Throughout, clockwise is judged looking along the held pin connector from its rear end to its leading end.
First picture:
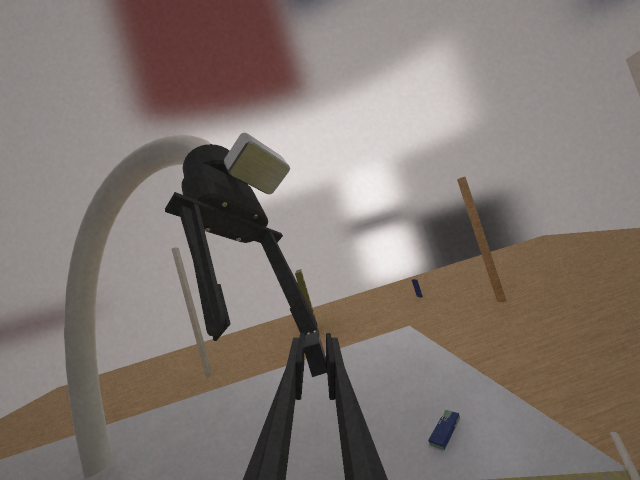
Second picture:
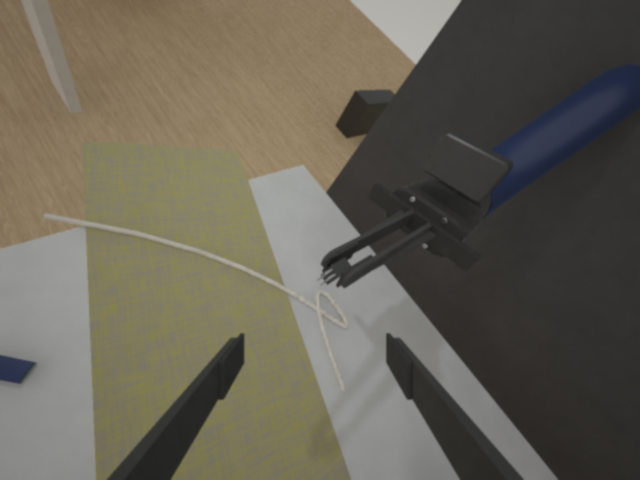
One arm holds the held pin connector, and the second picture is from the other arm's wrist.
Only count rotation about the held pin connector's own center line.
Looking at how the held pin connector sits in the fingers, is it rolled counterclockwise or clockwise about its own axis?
Counterclockwise

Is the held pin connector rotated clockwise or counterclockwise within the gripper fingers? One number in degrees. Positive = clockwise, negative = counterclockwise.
-16

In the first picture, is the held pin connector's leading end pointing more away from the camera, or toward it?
Away
